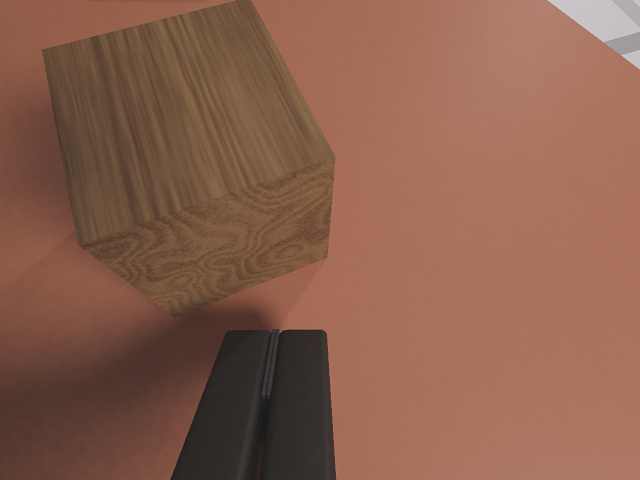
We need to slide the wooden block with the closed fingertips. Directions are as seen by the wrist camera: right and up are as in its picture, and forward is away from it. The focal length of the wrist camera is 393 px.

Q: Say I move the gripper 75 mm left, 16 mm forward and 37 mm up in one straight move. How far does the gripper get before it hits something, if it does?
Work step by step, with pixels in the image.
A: Path of the gripper's tip: [277, 354] to [42, 221]
Height above the table: 18 mm to 18 mm
After 24 mm, a finger hits the wooden block at [154, 291].
Answer: About 24 mm

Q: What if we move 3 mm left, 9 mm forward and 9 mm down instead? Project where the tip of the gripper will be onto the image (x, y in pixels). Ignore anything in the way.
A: [271, 377]

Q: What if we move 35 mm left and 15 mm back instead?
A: [121, 373]

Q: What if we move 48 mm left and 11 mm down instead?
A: [102, 394]

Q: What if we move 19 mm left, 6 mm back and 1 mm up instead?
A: [201, 356]

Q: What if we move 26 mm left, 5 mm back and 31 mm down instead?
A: [176, 478]

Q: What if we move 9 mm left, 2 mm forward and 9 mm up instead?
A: [244, 318]
